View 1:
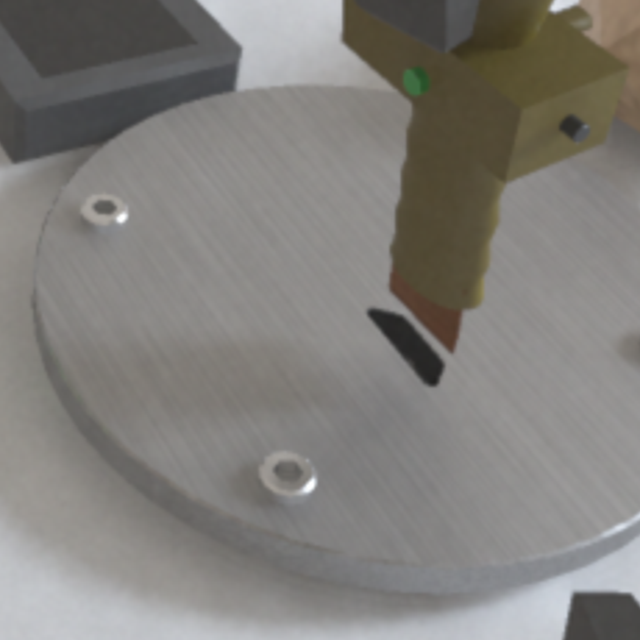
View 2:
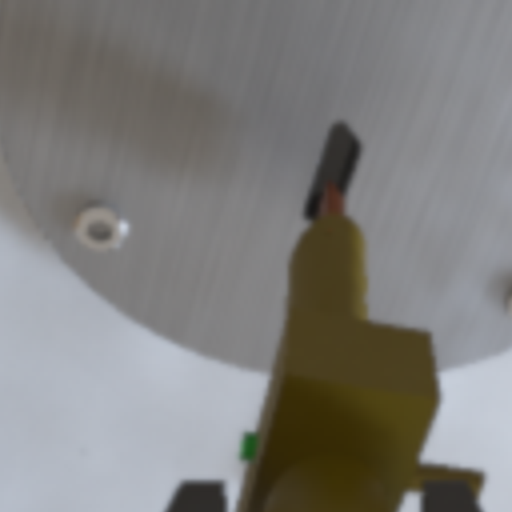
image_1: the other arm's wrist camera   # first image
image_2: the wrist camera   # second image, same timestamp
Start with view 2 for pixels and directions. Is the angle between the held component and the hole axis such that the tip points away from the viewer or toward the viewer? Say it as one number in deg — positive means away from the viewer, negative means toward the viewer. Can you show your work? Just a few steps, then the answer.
If it were straight, the held component would be seen about 36° from end-on
It's seen about 34° from end-on
Its back end leans 36 - 34 = 2° toward the viewer, so its tip points away from the viewer
Answer: 2
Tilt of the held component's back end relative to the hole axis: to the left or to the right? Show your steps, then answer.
Tip at [326, 225]
30 mm back along its center line: [325, 395]
If it were straight, that would be at [350, 403]
The difference has a component of 22.9 px to the left
At about 10.1 px/mm, that's 22.9 / 10.1 = 2.3 mm
Its back end leans asin(2.3 / 30) = 4° that way, so its tip points to the right
Answer: left
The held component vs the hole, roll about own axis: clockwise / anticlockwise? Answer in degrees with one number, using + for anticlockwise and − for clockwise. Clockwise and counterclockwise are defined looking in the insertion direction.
3
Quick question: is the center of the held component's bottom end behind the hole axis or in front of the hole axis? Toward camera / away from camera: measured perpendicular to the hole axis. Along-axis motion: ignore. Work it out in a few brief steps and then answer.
View 2: tip at [326, 225], hole at [334, 174]
View 1: tip at [428, 318], hole at [409, 343]
Let g be the gap along the axis, d the offset away from view 2's camera, and s the offset to the right in view 2
s ≈ -1.7 mm
In view 2 it looks 5.9 mm out along the axis: 0.56 g + 0.83 d + 0.01 s = 5.9
In view 1 it looks 3.6 mm out along the axis: 0.73 g - 0.27 d + 0.63 s = 3.6
Solving: g = 7.2 mm, d = 2.3 mm
Answer: behind
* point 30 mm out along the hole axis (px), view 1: [459, 159]
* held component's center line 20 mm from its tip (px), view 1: [448, 196]
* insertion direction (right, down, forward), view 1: [-0.07, 0.77, 0.64]
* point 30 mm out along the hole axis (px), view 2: [358, 336]
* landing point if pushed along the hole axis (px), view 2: [322, 191]
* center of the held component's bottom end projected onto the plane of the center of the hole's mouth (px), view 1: [416, 359]
